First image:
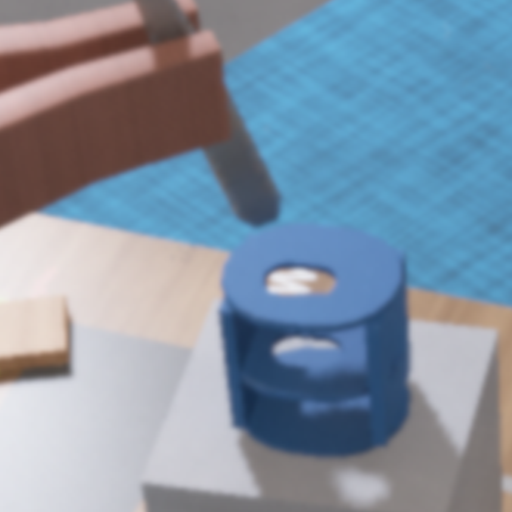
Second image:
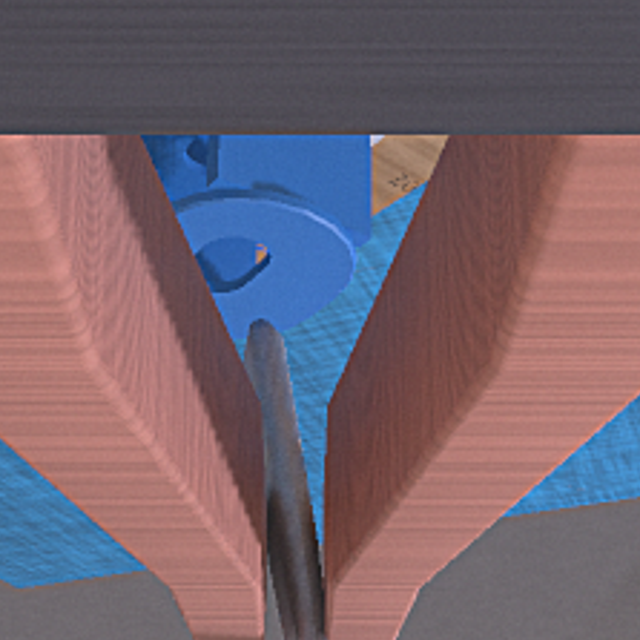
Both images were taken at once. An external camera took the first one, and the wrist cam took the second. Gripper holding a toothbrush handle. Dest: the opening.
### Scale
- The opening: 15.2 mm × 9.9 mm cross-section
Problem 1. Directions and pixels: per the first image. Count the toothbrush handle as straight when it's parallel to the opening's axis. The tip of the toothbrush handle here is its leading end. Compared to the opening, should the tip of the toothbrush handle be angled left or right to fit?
Left.
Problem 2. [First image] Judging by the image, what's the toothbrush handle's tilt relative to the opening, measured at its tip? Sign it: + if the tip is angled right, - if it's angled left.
17°
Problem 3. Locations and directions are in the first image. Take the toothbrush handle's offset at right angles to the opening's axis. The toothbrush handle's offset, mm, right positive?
-5.7 mm
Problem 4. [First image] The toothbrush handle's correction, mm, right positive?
5.7 mm
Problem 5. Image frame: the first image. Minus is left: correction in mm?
5.7 mm
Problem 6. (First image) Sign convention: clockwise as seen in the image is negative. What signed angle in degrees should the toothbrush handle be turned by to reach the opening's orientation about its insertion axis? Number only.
-22
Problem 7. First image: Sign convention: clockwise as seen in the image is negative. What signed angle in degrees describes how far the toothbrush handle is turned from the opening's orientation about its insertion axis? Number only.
22
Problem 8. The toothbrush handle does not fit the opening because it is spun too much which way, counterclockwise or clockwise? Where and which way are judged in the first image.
counterclockwise
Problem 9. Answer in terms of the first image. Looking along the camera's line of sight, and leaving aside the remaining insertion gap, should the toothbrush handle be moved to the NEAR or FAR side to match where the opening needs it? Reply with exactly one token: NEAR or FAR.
NEAR
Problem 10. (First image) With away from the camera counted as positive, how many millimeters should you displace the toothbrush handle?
-3.5 mm
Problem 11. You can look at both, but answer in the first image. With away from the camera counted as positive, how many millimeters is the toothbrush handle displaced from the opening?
3.5 mm
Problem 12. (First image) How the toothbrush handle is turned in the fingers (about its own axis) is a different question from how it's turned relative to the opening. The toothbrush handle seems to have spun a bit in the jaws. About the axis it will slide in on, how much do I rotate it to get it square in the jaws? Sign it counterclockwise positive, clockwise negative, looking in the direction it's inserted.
10°
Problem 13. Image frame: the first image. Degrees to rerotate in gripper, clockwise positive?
-10°
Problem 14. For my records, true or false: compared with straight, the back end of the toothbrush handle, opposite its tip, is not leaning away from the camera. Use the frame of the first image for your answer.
False
